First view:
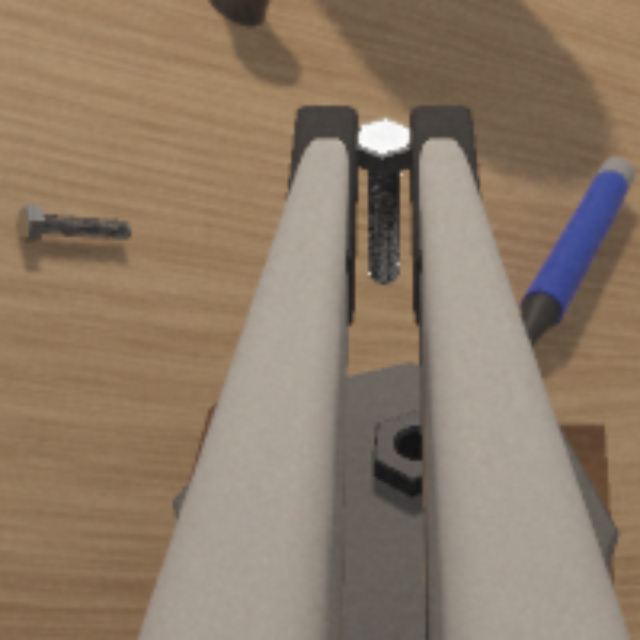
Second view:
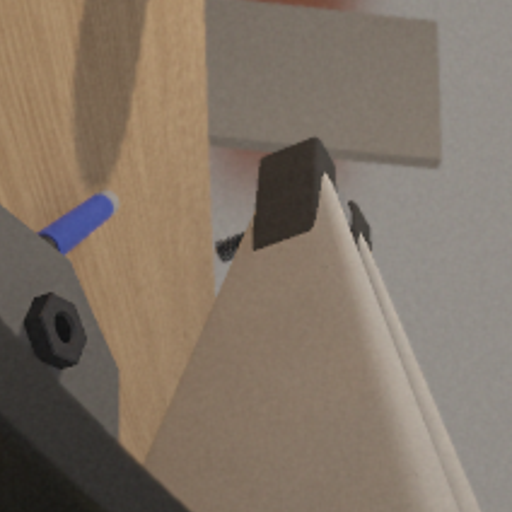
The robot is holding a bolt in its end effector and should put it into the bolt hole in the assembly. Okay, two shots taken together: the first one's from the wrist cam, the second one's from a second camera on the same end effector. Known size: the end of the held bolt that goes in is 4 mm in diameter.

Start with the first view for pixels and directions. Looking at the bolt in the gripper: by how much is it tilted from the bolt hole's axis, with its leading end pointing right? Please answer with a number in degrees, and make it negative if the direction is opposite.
0
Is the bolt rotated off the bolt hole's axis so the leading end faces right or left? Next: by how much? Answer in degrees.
0°
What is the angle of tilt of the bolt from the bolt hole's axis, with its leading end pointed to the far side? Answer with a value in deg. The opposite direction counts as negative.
0
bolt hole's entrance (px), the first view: (415, 443)
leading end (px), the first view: (383, 274)
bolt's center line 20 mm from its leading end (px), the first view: (383, 149)
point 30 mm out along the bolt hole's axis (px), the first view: (420, 302)
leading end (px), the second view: (220, 251)
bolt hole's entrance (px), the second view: (65, 327)
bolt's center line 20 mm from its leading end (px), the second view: (332, 210)
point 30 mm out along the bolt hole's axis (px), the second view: (208, 281)
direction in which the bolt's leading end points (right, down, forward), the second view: [-0.90, 0.38, 0.20]
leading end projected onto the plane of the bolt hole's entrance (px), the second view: (51, 309)
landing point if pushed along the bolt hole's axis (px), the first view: (383, 442)
